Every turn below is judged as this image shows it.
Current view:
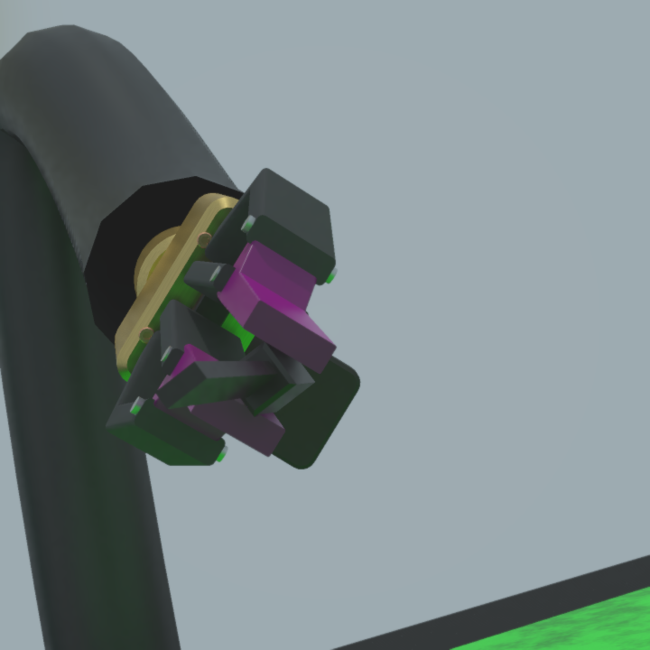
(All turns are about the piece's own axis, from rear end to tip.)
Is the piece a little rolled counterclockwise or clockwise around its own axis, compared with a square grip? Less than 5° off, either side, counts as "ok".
clockwise
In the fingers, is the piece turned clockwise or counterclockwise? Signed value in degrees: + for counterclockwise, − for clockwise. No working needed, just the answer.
-21
